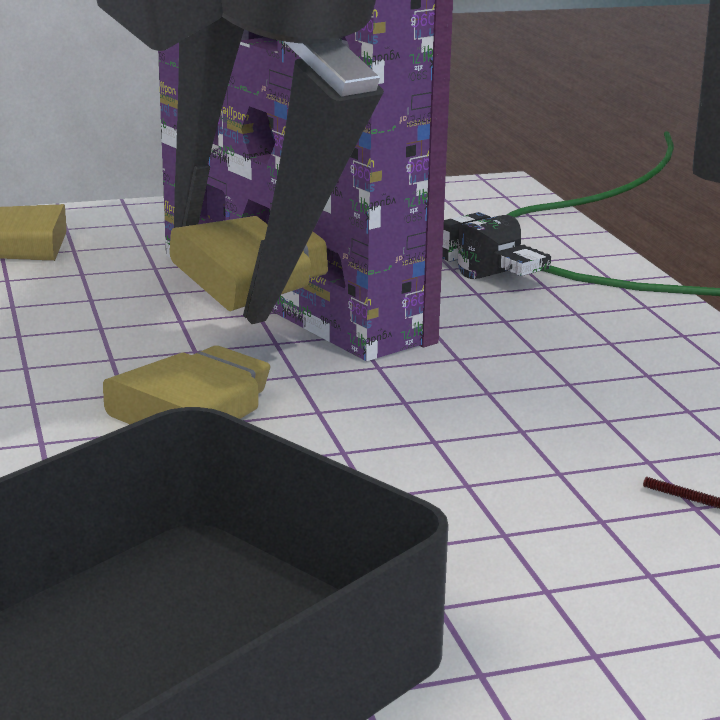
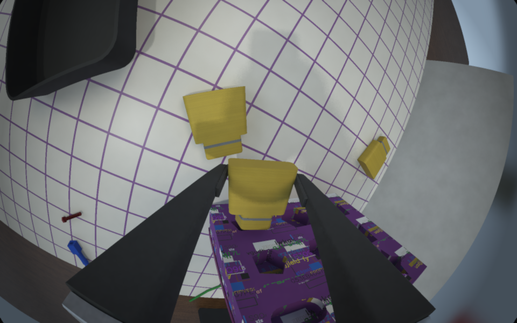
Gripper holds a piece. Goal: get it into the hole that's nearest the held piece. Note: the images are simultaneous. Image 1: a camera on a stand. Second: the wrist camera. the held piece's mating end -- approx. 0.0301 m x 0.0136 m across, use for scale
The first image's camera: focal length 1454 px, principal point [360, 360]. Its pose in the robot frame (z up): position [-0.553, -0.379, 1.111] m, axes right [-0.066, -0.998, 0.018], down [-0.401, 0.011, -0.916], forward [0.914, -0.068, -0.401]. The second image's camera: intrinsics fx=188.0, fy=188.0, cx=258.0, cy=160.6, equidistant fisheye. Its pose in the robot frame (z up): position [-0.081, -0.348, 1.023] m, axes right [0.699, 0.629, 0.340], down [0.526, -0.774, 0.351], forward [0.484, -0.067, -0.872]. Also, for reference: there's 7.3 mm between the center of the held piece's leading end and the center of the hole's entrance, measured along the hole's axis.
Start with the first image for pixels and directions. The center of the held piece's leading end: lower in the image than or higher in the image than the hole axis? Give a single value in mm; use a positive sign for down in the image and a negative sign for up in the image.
-9
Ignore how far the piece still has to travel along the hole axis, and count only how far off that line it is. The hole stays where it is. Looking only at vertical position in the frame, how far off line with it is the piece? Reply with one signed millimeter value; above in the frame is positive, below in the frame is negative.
+9 mm
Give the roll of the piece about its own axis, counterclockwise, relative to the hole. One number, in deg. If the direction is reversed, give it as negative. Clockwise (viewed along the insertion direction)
-11.0
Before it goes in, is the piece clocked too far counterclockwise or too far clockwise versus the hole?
clockwise
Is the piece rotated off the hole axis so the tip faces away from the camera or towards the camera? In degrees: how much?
0.0°
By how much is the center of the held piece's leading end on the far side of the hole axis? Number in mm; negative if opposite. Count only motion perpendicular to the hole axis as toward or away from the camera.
-5
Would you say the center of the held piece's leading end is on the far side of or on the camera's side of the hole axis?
Camera's side
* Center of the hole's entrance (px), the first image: [322, 263]
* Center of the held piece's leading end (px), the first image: [308, 243]
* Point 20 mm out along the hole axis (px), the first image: [282, 273]
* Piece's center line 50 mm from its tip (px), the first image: [205, 268]
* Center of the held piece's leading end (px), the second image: [254, 224]
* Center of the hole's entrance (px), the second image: [250, 223]
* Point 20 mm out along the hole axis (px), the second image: [252, 204]
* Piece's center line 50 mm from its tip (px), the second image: [263, 166]
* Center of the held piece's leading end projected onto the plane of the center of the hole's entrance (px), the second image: [253, 231]
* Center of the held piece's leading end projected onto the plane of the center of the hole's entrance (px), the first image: [323, 240]
